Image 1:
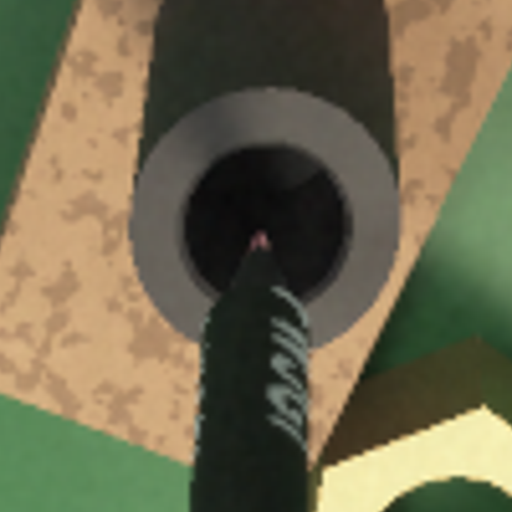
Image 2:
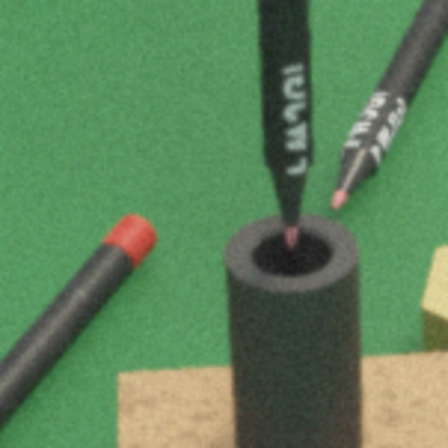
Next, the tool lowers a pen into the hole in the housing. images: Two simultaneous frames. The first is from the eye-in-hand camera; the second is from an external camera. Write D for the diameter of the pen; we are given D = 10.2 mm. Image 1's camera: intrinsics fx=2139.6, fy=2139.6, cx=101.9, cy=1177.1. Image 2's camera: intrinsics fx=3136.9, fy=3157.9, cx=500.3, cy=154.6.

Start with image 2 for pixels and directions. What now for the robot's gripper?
It's lined up and straight, so guide it straight in.
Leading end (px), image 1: (260, 238)
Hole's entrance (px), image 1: (264, 231)
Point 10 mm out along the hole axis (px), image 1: (262, 276)
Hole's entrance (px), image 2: (291, 251)
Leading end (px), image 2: (291, 244)
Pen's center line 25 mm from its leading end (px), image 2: (288, 141)
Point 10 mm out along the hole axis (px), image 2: (290, 211)
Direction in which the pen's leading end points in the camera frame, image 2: [-0.01, 0.83, 0.55]
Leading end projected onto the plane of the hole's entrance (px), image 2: (291, 252)
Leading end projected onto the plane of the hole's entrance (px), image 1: (260, 229)
